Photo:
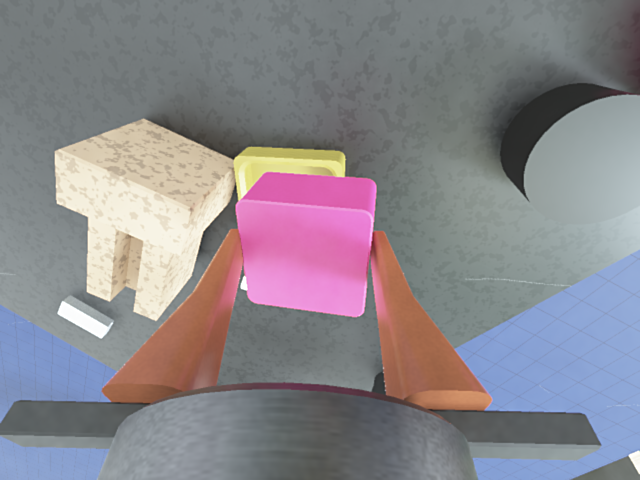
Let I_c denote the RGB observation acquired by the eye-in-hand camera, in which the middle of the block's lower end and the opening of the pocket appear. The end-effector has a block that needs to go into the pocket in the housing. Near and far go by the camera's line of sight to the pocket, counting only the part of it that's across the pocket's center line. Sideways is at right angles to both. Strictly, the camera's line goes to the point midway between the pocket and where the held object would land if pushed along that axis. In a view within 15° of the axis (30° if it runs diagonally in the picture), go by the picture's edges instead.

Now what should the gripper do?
Shift the block 13.2 mm left and 22.3 mm farther from the camera. Then slide it straight in.
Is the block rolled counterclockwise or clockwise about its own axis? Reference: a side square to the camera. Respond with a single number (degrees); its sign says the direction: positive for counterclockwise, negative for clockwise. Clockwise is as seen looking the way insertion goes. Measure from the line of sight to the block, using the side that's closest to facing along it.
17.3
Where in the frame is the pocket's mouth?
(288, 208)
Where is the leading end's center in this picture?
(317, 225)
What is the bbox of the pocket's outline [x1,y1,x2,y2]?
[241, 163, 333, 249]
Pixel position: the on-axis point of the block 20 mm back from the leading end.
(304, 258)
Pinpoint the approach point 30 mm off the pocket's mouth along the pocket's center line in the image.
(271, 241)
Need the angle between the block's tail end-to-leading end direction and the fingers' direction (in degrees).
14.9 deg
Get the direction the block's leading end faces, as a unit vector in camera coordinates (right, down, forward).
[0.18, -0.51, 0.84]
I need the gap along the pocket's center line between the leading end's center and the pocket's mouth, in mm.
40.8 mm
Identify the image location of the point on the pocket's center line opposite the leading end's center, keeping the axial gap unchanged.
(263, 256)
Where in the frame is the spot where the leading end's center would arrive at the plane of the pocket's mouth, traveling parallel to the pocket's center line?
(331, 181)
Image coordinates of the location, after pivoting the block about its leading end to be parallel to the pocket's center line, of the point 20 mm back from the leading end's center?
(306, 258)
